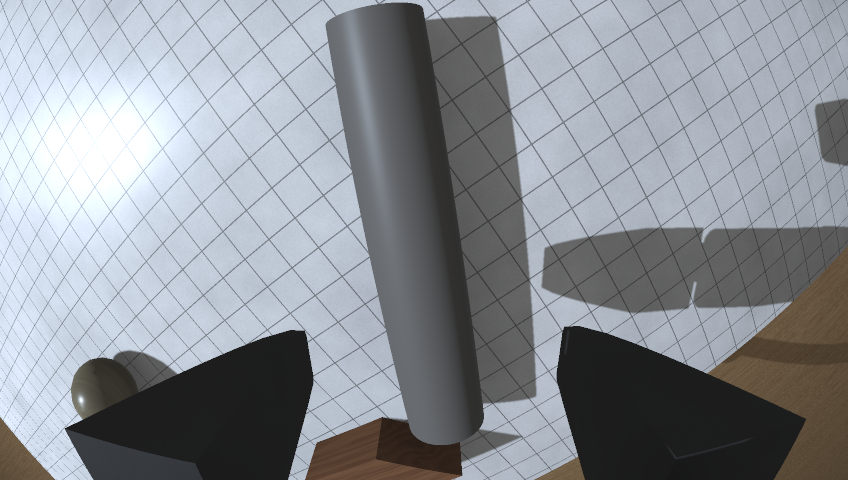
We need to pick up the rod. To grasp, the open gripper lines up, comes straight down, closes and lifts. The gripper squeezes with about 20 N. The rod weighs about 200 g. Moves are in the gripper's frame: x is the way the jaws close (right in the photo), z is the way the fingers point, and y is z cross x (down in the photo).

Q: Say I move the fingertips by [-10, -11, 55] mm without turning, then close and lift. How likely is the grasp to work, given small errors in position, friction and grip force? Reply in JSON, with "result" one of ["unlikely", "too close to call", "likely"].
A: {"result": "too close to call"}
